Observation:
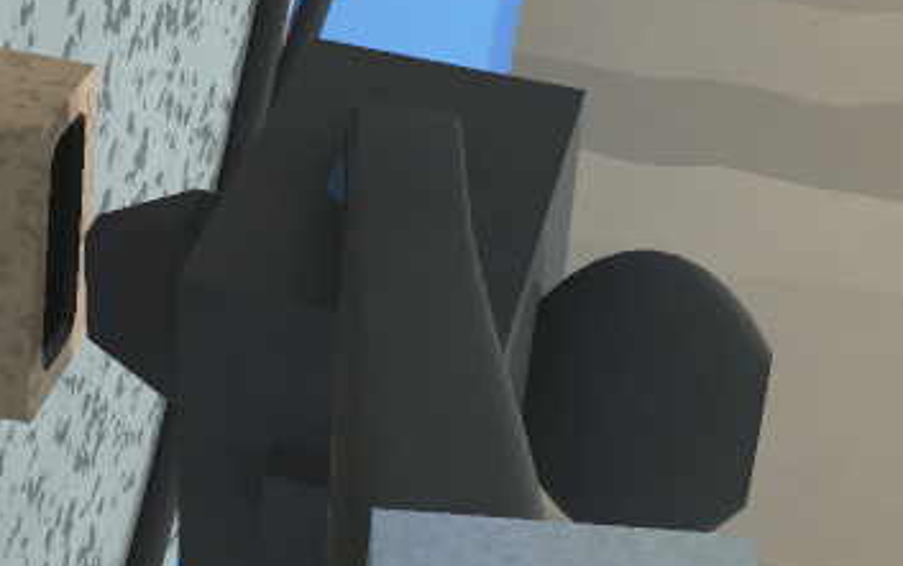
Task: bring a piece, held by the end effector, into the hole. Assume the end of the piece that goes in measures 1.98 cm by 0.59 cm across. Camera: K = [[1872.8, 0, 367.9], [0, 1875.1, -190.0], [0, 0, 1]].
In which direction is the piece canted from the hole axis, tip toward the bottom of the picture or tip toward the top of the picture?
up

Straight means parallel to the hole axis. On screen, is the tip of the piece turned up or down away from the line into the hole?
up

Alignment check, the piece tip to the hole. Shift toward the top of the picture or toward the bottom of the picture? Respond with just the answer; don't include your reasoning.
up

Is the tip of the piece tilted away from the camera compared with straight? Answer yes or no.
yes

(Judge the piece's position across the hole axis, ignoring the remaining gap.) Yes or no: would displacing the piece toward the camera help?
Yes

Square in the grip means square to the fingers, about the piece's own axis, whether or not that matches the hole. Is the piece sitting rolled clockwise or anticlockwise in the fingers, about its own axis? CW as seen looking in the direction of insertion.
anticlockwise

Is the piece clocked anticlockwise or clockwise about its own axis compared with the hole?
anticlockwise
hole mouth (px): [64, 242]
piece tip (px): [93, 276]
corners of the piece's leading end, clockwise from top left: [99, 211], [102, 315], [86, 341], [83, 236]
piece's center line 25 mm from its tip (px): [372, 341]
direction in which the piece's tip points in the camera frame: [-0.96, -0.16, 0.23]
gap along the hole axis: 0.28 cm
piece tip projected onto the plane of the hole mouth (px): [62, 270]
